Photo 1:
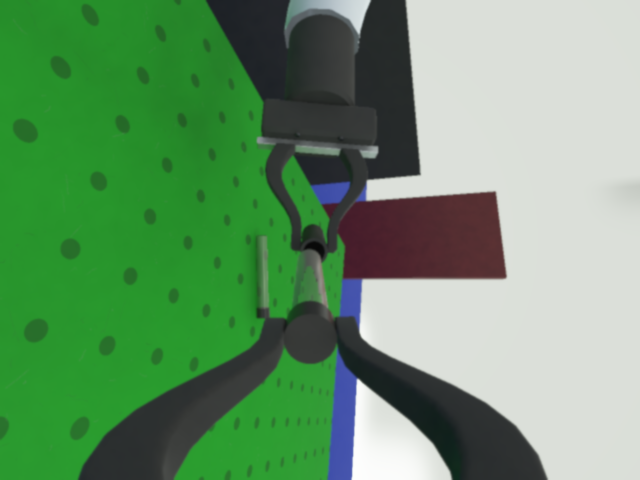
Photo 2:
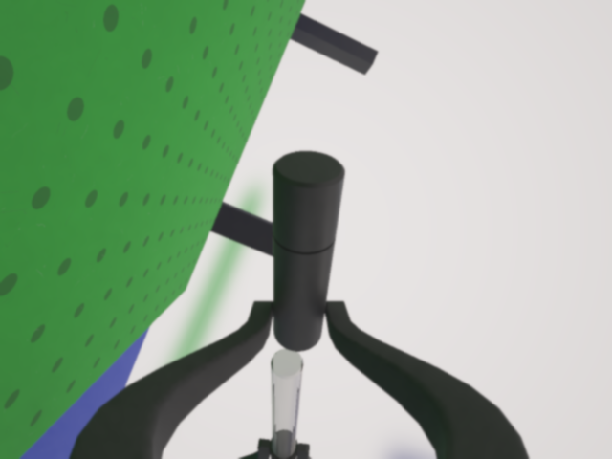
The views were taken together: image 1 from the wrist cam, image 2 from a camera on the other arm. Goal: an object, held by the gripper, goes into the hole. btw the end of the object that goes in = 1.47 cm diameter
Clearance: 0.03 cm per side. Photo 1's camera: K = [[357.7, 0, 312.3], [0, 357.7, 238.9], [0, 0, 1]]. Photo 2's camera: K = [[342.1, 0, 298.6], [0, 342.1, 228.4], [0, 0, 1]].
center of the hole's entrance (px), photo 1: (314, 251)
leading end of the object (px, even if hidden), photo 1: (309, 260)
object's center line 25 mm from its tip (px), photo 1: (309, 271)
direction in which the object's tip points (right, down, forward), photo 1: [-0.01, -0.18, 0.98]
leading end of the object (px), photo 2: (287, 361)
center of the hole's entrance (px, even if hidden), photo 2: (297, 329)
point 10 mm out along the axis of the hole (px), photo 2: (296, 343)
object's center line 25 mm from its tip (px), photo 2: (286, 389)
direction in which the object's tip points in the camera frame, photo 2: [0.04, -0.78, -0.63]
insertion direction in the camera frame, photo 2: [0.04, -0.78, -0.63]
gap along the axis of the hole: 25.0 mm
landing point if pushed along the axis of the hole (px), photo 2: (288, 328)
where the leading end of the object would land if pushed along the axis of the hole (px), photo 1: (308, 252)
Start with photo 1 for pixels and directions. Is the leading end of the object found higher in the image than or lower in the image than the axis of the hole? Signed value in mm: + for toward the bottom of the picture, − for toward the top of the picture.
0.2
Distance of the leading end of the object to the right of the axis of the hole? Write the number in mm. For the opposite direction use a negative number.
-3.6
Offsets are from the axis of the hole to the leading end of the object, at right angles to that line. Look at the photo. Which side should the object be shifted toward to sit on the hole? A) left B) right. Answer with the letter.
B
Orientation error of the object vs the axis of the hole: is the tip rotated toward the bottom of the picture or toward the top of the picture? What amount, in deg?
0°
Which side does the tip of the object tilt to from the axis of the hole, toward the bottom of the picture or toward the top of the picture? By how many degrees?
0°
